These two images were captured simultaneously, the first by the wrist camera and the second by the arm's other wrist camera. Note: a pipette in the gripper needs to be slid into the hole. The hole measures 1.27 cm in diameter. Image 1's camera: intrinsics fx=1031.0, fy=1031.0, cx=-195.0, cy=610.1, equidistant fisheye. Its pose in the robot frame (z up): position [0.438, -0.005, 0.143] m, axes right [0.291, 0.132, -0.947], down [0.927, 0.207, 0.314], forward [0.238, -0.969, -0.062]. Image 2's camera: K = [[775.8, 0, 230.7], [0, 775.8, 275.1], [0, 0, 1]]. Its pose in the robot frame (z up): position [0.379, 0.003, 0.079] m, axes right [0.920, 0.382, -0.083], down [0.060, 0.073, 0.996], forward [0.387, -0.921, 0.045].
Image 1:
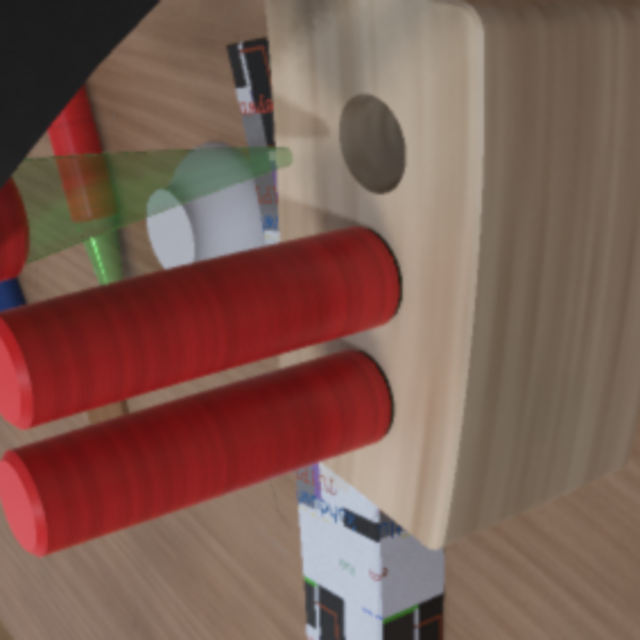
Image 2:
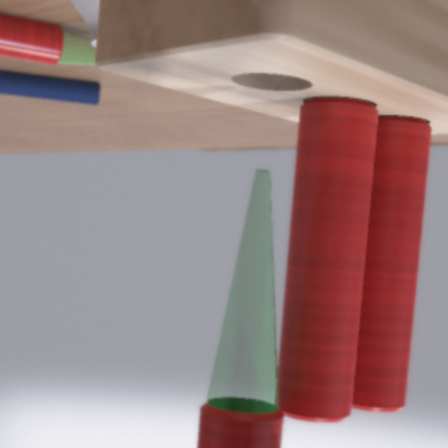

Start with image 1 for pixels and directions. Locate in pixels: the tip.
(287, 156)
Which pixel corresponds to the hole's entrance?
(371, 144)
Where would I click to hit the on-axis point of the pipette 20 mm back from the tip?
(144, 183)
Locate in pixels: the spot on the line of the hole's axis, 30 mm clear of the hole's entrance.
(173, 179)
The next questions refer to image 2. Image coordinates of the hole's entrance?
(271, 82)
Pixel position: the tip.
(262, 170)
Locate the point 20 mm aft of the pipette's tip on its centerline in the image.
(251, 298)
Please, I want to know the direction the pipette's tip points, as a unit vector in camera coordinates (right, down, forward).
[0.09, -1.00, -0.04]
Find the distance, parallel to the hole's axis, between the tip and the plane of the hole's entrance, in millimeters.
14 mm
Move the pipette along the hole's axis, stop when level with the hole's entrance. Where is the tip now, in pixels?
(270, 82)
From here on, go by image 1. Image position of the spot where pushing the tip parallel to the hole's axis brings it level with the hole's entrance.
(371, 142)
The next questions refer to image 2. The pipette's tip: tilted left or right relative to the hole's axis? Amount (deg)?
0.1° right
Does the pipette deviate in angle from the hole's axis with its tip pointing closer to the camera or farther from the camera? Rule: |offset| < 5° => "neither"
neither
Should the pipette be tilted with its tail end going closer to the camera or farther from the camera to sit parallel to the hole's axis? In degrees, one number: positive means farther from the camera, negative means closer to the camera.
0.0
